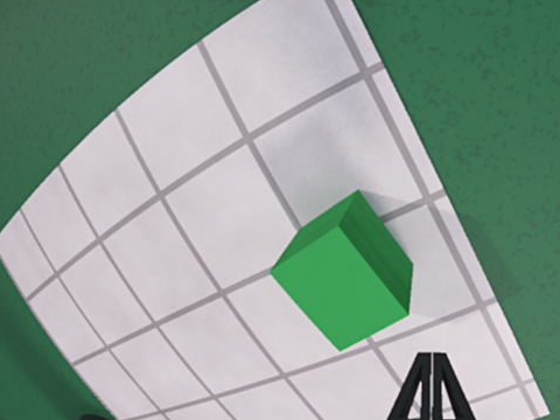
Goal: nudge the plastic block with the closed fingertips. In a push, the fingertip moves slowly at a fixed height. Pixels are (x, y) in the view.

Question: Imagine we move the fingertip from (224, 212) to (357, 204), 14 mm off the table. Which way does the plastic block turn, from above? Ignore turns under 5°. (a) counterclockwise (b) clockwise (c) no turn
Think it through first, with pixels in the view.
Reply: In the view, it goes mostly right.
The center of mass is at (348, 268). Projected to the push's height, it's at (350, 262).
The push's line passes above the center of mass.
Pushing right, above the center of mass, turns it clockwise.
Answer: b
